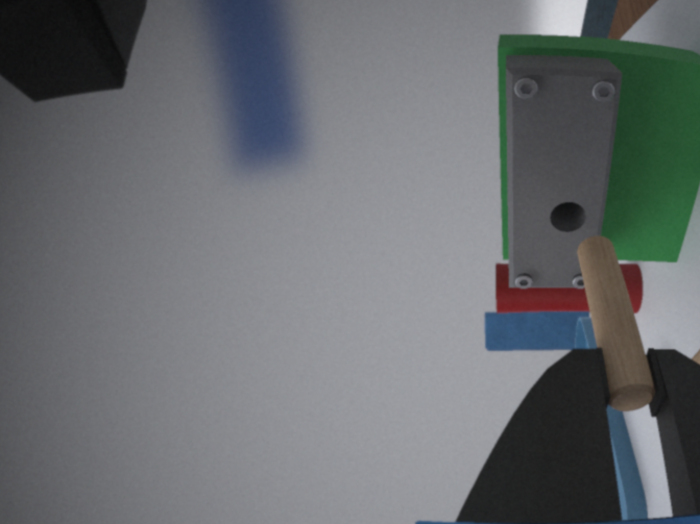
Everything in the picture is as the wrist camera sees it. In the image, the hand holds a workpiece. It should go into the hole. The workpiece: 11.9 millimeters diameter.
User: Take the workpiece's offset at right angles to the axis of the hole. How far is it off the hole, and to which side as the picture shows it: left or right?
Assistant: 6.3 mm to the right

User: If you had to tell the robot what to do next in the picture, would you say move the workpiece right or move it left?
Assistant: I'd say move it left.

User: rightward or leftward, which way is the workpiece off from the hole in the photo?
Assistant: rightward

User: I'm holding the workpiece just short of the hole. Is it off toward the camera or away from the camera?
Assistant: It's off away from the camera.

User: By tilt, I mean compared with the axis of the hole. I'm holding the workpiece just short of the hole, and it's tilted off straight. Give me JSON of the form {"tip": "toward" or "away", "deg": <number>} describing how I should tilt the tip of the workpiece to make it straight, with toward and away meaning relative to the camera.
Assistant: {"tip": "away", "deg": 2}
